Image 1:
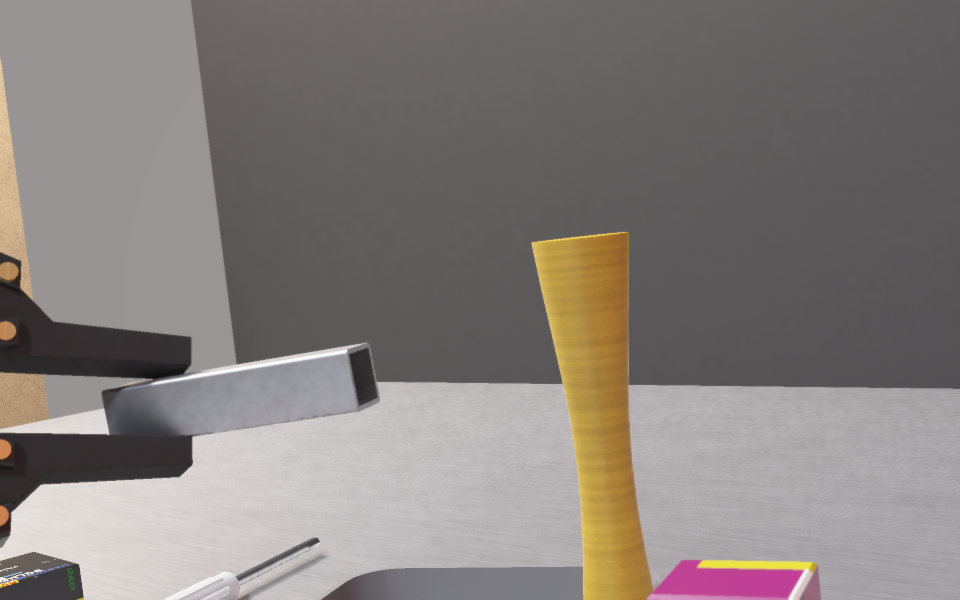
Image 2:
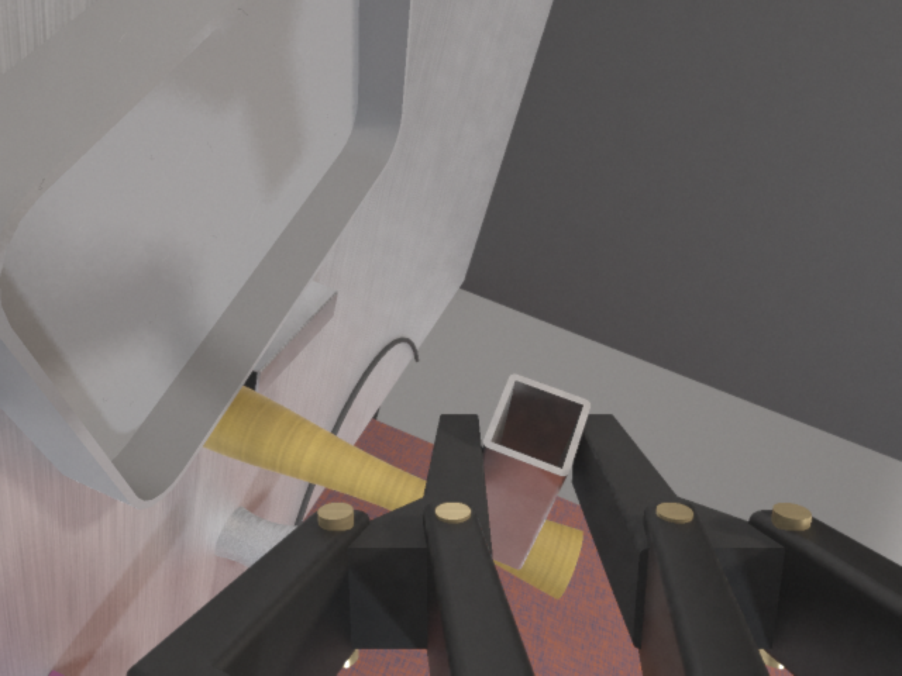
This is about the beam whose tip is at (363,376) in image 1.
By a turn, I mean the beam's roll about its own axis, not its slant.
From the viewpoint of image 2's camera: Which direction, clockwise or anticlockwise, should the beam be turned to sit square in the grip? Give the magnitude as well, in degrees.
anticlockwise, 22 degrees

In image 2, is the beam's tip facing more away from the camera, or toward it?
away

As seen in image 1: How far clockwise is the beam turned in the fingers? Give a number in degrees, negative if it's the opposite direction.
-22

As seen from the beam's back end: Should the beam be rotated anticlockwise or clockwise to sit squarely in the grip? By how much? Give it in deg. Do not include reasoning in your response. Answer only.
anticlockwise, 22 degrees

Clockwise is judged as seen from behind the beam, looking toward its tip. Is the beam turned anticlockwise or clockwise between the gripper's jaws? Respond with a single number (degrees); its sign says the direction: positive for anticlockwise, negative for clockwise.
-22
